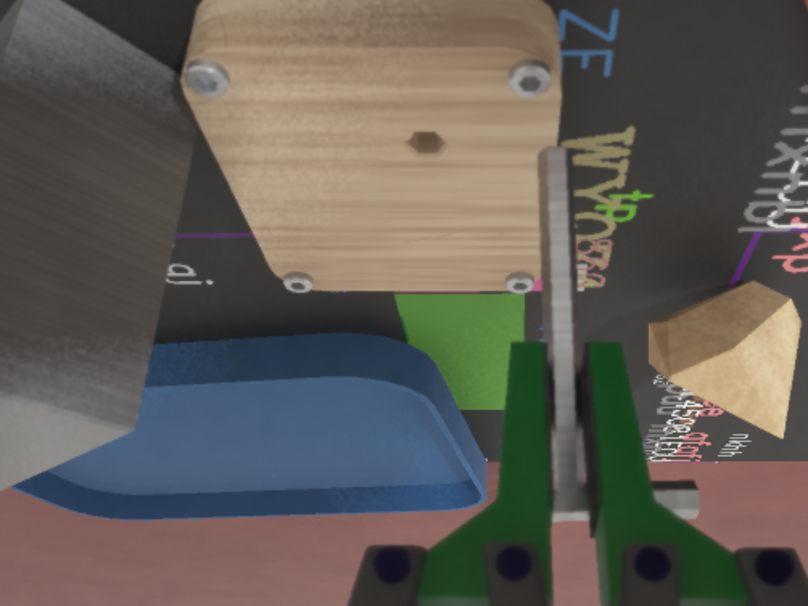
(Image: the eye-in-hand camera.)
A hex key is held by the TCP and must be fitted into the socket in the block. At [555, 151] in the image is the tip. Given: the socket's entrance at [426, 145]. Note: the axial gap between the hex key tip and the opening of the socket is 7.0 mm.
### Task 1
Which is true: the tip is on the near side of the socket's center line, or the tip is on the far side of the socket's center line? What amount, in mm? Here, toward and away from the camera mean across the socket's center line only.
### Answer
7.1 mm to the near side
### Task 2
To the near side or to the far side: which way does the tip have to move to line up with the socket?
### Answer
Far side
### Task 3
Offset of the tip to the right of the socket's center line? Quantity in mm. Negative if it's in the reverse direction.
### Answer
22.6
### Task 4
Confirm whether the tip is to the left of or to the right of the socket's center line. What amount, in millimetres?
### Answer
22.6 mm right
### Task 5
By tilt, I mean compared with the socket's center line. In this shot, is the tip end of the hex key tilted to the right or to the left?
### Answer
It's tilted to the left.
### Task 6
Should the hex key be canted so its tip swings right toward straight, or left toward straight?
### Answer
Right
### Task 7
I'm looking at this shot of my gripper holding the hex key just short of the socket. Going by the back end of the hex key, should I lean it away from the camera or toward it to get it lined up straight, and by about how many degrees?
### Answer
Toward the camera, 18°
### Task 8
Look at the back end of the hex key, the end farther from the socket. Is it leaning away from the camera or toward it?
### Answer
Away
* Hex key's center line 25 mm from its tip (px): [560, 295]
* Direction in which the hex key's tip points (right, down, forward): [-0.02, -0.99, 0.11]
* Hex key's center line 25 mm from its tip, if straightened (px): [559, 278]
